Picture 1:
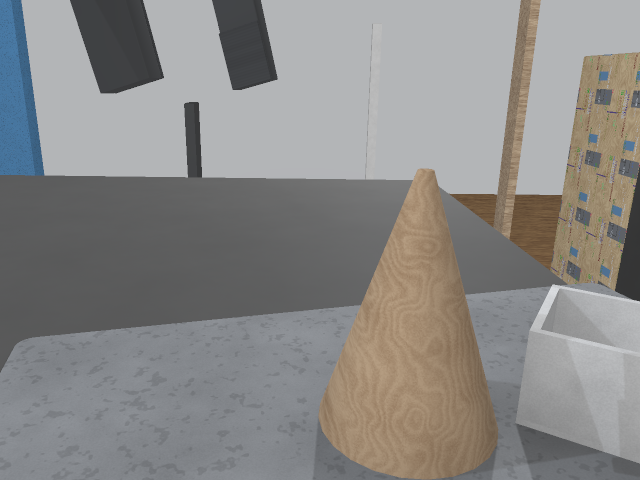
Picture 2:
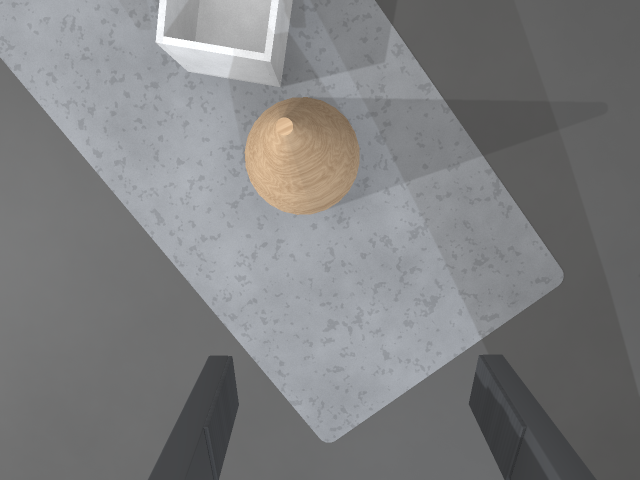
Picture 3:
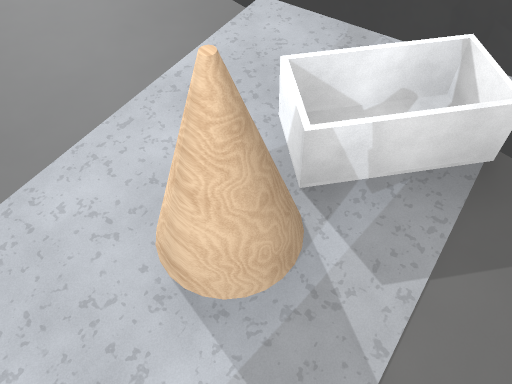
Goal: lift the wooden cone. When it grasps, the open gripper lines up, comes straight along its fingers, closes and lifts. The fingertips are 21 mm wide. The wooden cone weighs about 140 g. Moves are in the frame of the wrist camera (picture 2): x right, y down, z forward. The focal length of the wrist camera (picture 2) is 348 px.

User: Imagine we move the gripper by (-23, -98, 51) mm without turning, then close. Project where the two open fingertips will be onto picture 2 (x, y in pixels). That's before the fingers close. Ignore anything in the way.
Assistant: (214, 135) and (378, 133)

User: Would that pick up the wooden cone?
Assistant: Yes

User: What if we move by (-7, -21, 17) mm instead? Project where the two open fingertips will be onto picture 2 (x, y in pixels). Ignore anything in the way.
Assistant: (229, 308) and (435, 307)

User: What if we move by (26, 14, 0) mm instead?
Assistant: (313, 422) and (551, 422)
